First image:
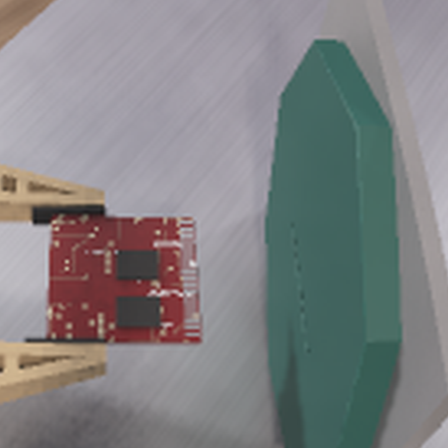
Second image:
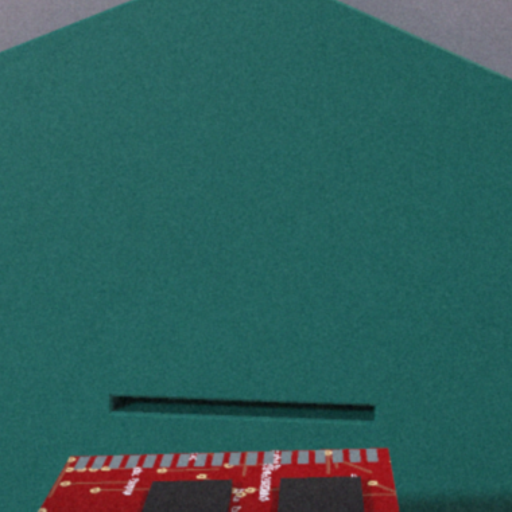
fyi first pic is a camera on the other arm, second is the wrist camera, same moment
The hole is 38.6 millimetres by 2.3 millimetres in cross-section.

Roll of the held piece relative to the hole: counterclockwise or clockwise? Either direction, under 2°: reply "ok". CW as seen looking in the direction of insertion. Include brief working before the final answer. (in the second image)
Across its leading end, its midline runs from [71, 462] to [387, 453]
Matched to the hole, that would run from [71, 451] to [387, 464]
So it's rolled about 4° counterclockwise
Answer: Counterclockwise
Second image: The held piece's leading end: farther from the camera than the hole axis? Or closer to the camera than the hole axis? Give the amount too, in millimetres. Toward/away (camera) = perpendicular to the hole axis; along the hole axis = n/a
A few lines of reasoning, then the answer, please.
The second image: leading end at [228, 458], hole at [243, 409]
The first image: leading end at [197, 278], hole at [299, 286]
Let g be the gap along the axis, d the offset away from the second image's camera, and s the offset to the right in the second image
s ≈ -0.6 mm
In the second image it looks 5.9 mm out along the axis: 0.36 g + 0.93 d + 0.01 s = 5.9
In the first image it looks 26.2 mm out along the axis: 0.98 g + 0.21 d - 0.07 s = 26.2
Solving: g = 27.6 mm, d = -4.3 mm
Answer: Closer, 4.3 mm
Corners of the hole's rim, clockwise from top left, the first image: [292, 221], [307, 350], [306, 354], [291, 226]
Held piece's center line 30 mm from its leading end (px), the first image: [80, 277]
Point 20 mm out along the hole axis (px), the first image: [224, 286]
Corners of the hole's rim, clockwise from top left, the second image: [112, 397], [375, 406], [374, 422], [112, 412]
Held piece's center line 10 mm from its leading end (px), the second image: [221, 495]
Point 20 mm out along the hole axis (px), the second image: [232, 466]
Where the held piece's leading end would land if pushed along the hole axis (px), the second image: [244, 380]
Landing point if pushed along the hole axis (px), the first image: [302, 278]
